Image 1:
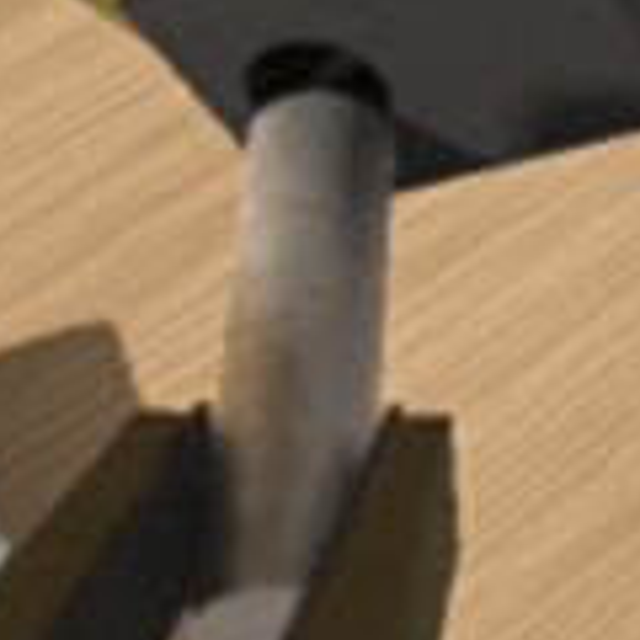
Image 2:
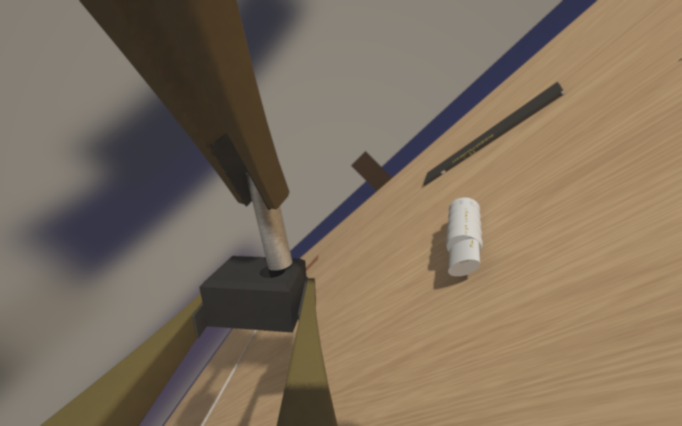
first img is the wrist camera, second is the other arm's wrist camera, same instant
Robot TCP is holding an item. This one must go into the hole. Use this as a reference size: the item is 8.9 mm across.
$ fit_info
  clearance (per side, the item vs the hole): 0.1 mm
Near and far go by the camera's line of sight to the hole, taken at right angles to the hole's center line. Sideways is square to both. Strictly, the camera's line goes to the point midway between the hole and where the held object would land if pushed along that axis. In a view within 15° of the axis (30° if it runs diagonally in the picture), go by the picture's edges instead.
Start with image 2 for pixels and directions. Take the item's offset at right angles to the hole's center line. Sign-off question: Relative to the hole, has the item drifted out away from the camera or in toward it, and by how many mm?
Out away from the camera, 2.7 mm

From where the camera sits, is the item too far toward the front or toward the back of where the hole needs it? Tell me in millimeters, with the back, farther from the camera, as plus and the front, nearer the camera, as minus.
+2.7 mm

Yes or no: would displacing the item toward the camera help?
Yes

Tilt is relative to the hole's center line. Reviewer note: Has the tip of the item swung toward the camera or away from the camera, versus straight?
The tip has swung 5° toward the camera.

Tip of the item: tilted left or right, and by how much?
Right by 6°

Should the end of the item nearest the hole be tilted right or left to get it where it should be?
left

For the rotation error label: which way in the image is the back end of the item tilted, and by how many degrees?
Left, 6°

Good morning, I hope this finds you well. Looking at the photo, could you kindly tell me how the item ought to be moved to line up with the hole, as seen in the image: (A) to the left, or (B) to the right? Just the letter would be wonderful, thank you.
A

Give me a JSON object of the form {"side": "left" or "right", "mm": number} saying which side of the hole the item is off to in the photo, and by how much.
{"side": "right", "mm": 2.9}

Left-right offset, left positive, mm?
-2.9 mm
